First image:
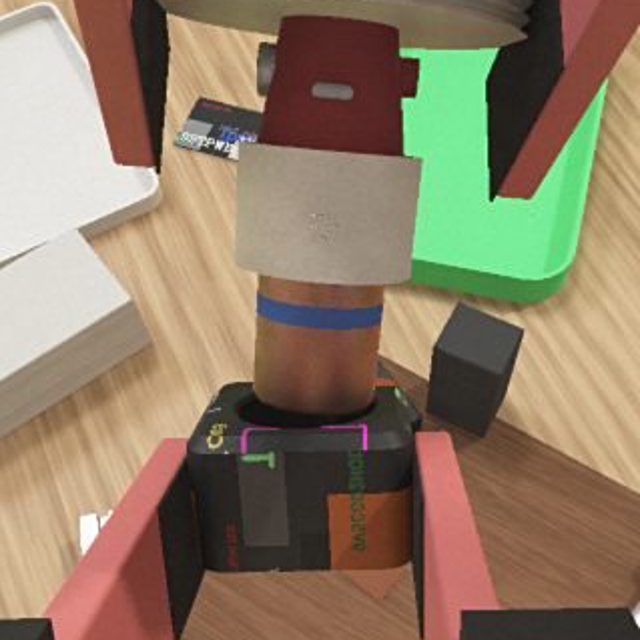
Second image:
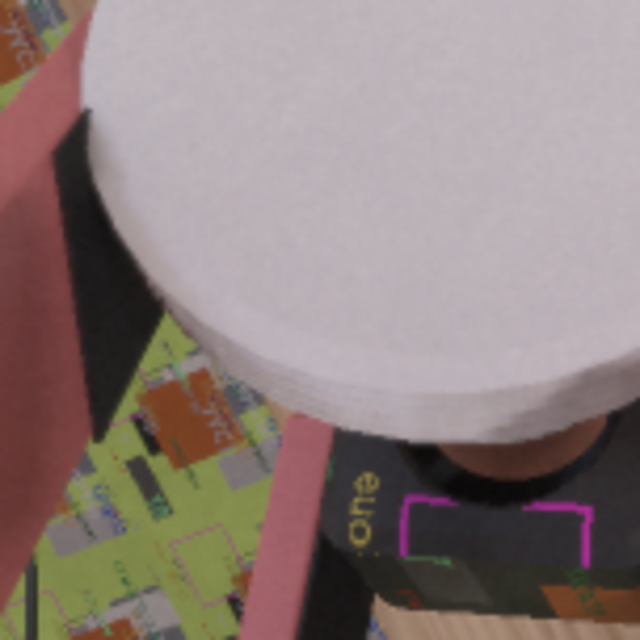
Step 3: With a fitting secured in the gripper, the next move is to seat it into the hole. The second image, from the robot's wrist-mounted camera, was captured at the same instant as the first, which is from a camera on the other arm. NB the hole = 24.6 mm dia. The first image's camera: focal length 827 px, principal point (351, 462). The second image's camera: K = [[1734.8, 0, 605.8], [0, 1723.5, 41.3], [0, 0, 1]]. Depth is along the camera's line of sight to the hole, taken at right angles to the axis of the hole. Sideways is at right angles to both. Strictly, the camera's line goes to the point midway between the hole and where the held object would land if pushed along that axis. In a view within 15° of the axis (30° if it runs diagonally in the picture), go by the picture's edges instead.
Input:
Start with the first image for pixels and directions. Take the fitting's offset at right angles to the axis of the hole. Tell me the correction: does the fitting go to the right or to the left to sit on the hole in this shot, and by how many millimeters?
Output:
To the left, 1.4 millimeters

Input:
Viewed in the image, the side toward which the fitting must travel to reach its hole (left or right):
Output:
Left

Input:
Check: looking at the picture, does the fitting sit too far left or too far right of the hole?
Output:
Too far right

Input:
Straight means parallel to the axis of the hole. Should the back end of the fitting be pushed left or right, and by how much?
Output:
Left, 7°
